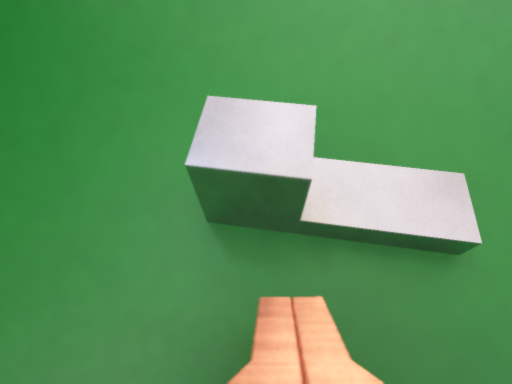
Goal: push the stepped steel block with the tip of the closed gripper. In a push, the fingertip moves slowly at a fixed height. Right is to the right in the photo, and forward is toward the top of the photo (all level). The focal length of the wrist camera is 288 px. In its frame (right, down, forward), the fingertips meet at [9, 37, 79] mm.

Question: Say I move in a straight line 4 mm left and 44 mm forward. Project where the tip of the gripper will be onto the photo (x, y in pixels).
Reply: [272, 190]

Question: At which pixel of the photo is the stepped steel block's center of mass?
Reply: [301, 182]

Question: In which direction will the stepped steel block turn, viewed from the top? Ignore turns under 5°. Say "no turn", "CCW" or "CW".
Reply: CW
